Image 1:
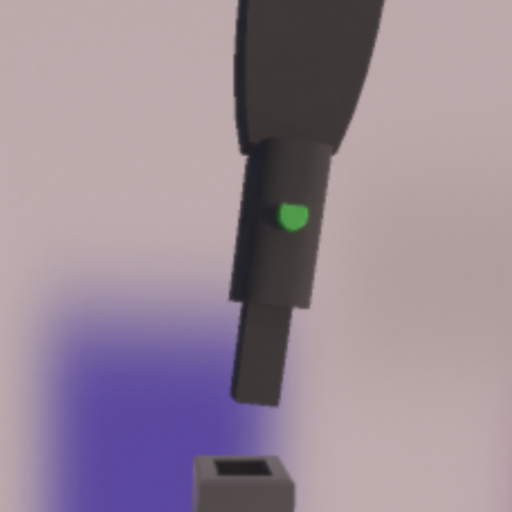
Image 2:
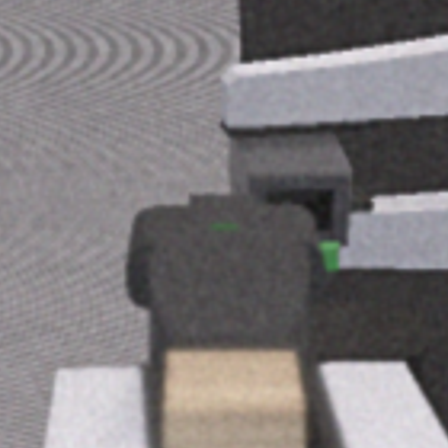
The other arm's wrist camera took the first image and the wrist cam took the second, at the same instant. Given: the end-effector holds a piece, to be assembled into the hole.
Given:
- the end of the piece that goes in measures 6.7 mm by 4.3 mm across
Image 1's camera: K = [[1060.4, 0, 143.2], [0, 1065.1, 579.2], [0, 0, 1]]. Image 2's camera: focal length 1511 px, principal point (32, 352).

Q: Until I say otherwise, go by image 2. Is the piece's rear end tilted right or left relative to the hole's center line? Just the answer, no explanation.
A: Left
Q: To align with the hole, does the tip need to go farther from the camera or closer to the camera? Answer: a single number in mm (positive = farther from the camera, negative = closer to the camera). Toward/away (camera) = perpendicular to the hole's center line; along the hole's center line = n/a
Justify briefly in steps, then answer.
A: Image 2: tip at (221, 213), hole at (299, 211)
Image 1: tip at (253, 402), hole at (241, 467)
Let g be the gap along the axis, d the offset away from image 2's camera, and s the offset to the right in image 2
s ≈ -7.9 mm
In image 2 it looks -2.7 mm out along the axis: 0.37 g + 0.93 d + 0.06 s = -2.7
In image 1 it looks 6.5 mm out along the axis: 0.98 g - 0.08 d - 0.2 s = 6.5
Solving: g = 4.7 mm, d = -4.3 mm
So: 4.3
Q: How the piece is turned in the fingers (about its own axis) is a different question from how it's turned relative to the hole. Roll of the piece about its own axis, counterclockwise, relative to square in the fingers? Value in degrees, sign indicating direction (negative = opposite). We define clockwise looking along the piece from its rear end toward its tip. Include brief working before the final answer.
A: Across its tip, its midline runs from (189, 213) to (253, 212)
Square in the fingers, that would run from (189, 213) to (253, 213)
So it's rolled about 0°
So: 0
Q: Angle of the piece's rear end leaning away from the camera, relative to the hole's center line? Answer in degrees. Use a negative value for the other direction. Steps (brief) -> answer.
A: Tip at (221, 213)
50 mm back along its center line: (229, 376)
If it were straight, that would be at (274, 443)
The difference has a component of 74.1 px closer to the camera
At about 11.83 px/mm, that's 74.1 / 11.83 = 6.3 mm
Its rear end leans asin(6.3 / 50) = 7° that way, so its tip points farther from the camera
So: -7
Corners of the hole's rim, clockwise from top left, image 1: (214, 459), (262, 459), (270, 475), (219, 475)
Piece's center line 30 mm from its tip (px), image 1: (296, 81)
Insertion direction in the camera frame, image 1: [0.00, 0.95, 0.32]
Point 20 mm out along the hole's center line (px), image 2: (325, 283)
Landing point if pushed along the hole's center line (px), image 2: (217, 198)
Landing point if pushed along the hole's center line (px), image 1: (251, 448)
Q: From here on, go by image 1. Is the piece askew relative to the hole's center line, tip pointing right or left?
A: Left
